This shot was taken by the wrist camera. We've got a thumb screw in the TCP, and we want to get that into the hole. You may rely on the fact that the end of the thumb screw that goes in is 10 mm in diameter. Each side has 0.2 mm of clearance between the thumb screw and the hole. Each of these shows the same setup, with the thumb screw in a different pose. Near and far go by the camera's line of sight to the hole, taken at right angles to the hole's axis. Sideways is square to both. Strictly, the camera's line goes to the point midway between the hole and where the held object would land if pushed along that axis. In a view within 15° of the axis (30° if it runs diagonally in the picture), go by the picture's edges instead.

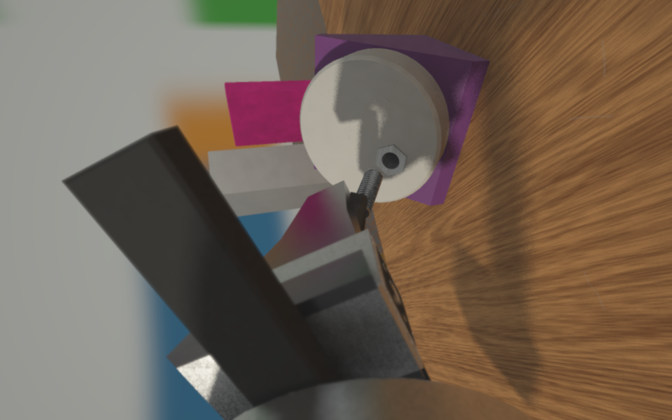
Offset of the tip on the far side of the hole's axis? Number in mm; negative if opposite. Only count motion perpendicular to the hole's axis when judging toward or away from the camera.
-1.0
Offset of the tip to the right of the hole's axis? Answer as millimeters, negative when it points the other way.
-1.9
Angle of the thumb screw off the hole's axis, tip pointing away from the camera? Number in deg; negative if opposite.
-5
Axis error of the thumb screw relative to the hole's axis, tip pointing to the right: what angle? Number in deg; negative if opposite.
-12
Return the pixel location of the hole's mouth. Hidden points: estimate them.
(390, 160)
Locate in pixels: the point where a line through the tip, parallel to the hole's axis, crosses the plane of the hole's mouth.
(388, 157)
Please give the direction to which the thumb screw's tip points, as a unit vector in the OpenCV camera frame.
[0.31, -0.70, 0.64]

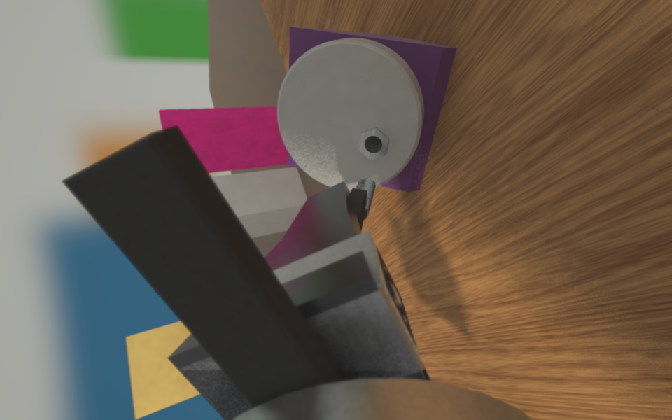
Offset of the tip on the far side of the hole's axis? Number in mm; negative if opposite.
11.4
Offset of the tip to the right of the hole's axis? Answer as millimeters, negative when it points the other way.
7.5
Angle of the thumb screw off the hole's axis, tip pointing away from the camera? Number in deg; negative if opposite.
-3
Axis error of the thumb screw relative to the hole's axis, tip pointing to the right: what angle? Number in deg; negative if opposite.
-4
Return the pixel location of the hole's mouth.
(373, 144)
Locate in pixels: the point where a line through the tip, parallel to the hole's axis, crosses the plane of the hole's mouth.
(375, 166)
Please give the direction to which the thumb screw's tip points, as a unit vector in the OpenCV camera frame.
[0.22, -0.56, 0.80]

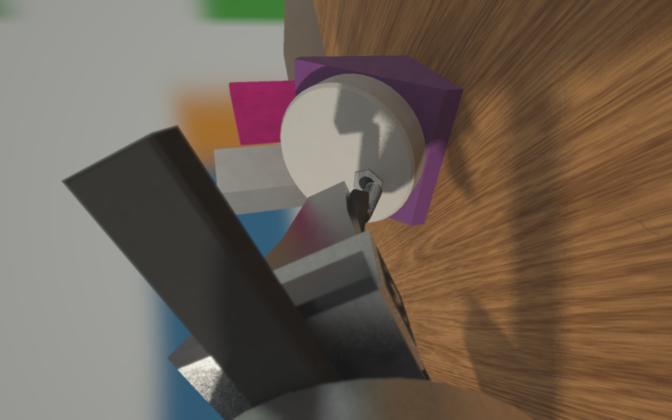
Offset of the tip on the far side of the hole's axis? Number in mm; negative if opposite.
-7.5
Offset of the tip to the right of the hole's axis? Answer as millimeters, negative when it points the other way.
4.7
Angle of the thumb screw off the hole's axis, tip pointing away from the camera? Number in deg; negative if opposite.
9
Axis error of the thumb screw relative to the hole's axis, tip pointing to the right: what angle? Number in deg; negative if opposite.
-5
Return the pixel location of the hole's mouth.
(367, 184)
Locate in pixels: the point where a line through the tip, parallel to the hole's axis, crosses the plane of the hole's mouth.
(380, 181)
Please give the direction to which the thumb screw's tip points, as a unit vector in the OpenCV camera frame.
[0.32, -0.50, 0.80]

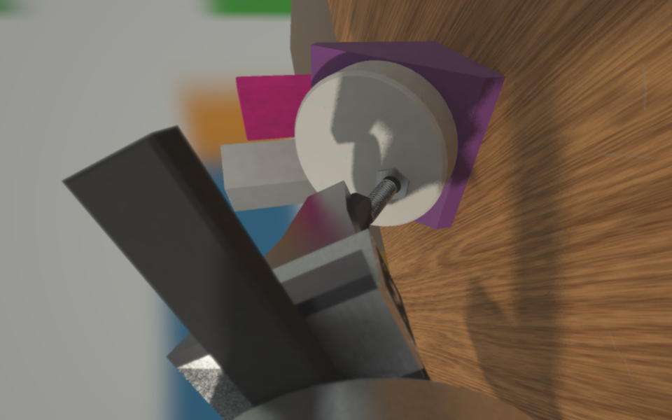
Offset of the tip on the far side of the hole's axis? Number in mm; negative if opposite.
1.3
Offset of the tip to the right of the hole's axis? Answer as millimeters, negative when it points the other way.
-0.5
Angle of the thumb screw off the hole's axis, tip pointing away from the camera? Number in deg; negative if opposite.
-3
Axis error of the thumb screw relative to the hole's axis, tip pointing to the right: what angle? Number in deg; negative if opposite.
1
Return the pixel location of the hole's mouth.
(391, 184)
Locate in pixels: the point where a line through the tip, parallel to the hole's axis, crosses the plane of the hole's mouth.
(389, 185)
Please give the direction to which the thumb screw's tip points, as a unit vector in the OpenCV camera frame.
[0.52, -0.56, 0.65]

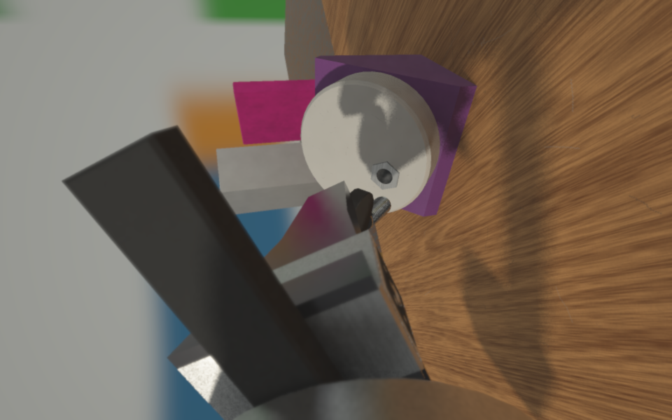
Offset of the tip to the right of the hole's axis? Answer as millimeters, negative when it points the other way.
9.0
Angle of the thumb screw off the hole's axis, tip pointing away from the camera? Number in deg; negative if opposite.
14
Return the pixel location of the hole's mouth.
(384, 176)
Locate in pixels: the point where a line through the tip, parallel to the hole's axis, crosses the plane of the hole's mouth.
(399, 181)
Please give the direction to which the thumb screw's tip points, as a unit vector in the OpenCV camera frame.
[0.46, -0.30, 0.84]

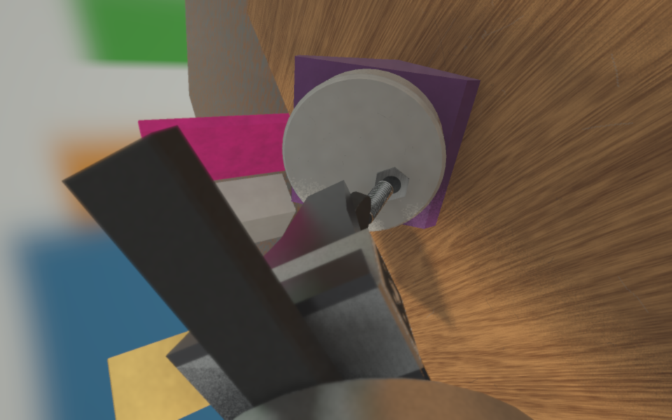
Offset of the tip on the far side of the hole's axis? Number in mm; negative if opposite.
1.1
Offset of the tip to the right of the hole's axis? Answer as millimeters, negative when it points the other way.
-2.9
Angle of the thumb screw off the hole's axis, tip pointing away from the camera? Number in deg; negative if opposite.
-8
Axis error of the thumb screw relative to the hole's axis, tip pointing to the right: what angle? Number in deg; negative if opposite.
14
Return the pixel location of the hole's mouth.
(391, 184)
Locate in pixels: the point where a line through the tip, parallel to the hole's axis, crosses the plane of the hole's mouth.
(385, 185)
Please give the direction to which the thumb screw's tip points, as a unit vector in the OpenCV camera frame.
[0.47, -0.54, 0.70]

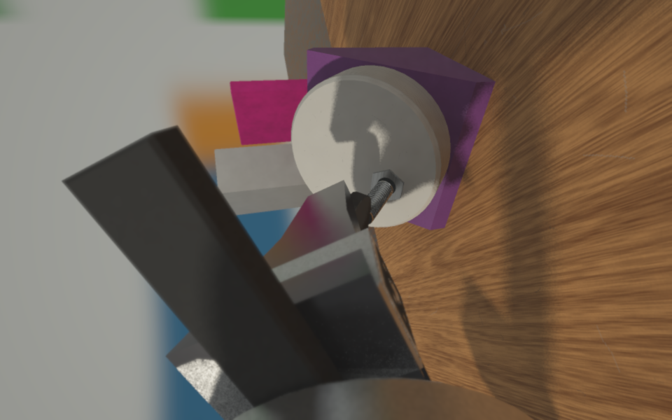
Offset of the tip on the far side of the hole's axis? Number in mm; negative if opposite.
0.0
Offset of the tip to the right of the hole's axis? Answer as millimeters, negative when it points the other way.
0.0
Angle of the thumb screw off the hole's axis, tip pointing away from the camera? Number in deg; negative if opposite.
0
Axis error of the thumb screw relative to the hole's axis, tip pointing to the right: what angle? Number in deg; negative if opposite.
0
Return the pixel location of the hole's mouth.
(386, 186)
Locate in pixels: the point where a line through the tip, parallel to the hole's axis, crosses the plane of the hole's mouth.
(386, 186)
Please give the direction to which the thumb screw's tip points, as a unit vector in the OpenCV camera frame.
[0.47, -0.54, 0.70]

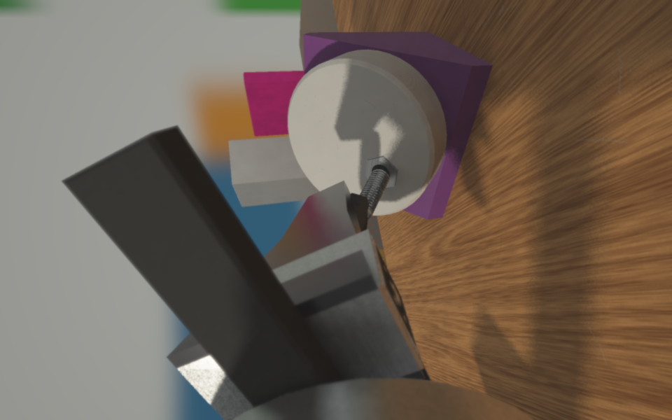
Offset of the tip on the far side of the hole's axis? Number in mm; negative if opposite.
-1.6
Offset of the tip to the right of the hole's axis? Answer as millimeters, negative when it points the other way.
1.0
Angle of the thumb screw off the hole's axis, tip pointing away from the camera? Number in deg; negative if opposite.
-5
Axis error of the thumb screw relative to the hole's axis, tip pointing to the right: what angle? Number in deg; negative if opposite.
-10
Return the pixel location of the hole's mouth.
(380, 173)
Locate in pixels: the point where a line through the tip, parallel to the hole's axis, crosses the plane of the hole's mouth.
(383, 172)
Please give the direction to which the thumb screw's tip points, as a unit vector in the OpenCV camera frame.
[0.40, -0.69, 0.60]
